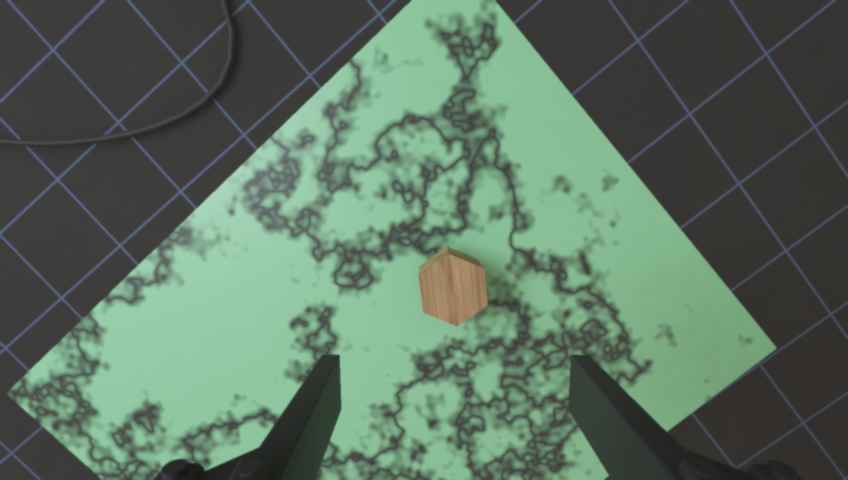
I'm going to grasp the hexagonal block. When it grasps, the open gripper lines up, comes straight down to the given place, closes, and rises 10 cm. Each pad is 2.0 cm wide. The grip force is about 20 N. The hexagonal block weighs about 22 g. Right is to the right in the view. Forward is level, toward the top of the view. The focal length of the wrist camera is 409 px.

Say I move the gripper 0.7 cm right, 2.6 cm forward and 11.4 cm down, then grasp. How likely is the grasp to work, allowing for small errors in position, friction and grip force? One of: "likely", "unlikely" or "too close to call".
too close to call

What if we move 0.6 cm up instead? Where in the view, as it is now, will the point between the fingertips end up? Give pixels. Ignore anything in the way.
(456, 391)

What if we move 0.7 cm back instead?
(454, 400)
